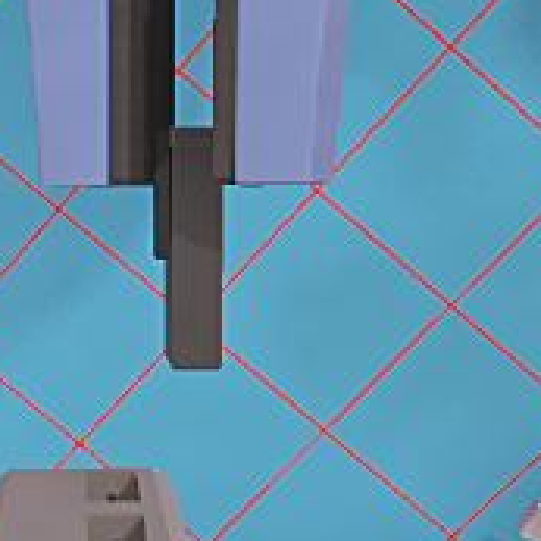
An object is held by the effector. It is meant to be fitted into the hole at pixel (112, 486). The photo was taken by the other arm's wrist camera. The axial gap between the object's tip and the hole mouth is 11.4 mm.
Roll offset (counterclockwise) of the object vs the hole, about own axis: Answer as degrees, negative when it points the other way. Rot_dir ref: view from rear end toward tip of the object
0
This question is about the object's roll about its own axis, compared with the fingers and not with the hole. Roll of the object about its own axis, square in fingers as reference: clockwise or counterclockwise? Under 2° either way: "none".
Counterclockwise
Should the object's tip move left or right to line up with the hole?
Left
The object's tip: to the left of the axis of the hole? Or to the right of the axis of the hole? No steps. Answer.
Right
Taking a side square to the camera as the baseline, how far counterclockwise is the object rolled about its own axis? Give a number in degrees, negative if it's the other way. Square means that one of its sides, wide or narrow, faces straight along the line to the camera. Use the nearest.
4
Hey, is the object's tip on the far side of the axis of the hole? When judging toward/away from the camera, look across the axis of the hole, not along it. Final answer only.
Yes
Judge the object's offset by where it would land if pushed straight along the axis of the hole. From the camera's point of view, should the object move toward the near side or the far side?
Toward the near side.
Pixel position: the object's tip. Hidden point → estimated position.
[191, 363]
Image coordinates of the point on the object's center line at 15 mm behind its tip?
[192, 217]
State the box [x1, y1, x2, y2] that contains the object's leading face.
[164, 356, 221, 370]
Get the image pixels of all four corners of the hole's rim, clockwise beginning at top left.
[85, 472], [135, 472], [141, 501], [86, 501]
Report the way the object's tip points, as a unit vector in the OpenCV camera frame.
[0.01, 0.99, 0.11]
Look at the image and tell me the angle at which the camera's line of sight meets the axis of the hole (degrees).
77
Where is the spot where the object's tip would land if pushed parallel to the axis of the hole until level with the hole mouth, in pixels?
[191, 471]
